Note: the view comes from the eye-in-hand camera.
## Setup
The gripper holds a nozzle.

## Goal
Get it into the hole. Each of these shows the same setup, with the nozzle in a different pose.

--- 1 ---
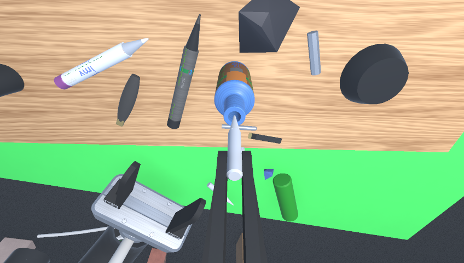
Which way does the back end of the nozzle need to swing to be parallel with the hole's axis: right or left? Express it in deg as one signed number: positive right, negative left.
0

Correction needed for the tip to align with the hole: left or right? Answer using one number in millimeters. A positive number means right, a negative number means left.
0.0
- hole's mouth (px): (234, 116)
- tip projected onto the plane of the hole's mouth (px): (234, 116)

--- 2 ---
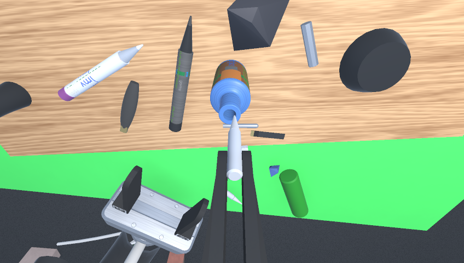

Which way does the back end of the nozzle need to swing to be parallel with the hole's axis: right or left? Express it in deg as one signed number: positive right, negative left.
0

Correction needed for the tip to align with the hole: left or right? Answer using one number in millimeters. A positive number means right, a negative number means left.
-3.5
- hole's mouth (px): (229, 115)
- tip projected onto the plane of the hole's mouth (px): (234, 115)

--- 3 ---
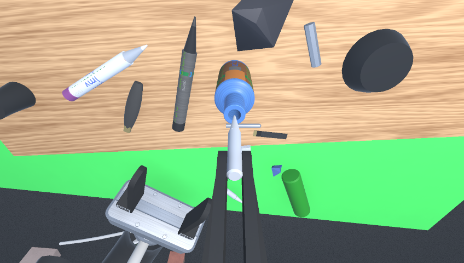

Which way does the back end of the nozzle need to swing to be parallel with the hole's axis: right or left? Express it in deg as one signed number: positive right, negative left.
0

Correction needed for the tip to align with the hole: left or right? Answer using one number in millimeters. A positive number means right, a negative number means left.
0.0
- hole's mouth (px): (234, 115)
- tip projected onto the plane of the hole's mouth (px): (234, 115)

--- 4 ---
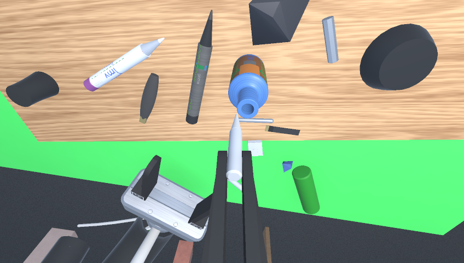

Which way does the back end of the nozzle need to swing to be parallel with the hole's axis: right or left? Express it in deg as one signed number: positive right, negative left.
-2

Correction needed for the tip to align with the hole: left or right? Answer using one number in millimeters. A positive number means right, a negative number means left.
7.8
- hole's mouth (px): (247, 109)
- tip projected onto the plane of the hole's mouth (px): (237, 110)

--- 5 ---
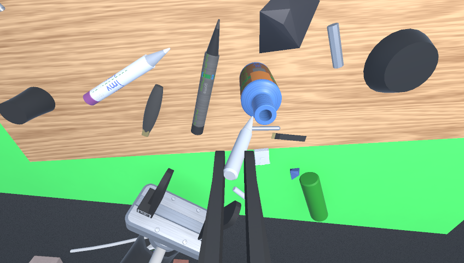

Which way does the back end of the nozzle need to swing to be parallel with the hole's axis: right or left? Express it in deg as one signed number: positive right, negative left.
15

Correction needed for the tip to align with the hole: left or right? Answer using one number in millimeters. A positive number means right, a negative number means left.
9.4
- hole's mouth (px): (265, 115)
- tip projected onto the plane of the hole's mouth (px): (252, 116)

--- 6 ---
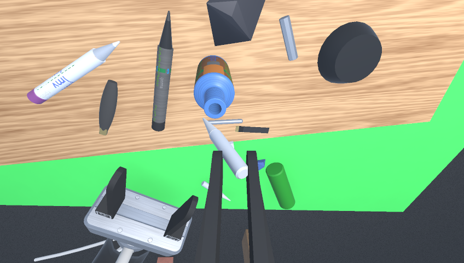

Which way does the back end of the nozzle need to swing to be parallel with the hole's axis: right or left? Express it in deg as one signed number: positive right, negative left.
-20

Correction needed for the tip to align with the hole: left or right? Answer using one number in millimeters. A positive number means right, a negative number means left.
8.2
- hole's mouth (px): (215, 109)
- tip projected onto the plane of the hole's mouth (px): (203, 114)

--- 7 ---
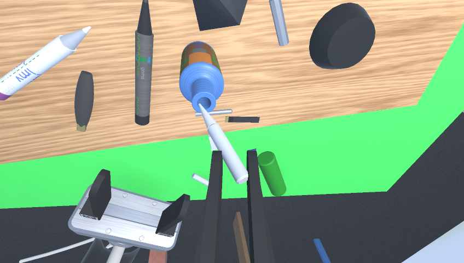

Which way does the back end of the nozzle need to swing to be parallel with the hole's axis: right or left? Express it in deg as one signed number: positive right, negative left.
-19

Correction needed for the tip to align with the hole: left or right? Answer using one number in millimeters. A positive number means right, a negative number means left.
3.1
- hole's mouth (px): (204, 103)
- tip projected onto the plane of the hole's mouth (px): (199, 104)
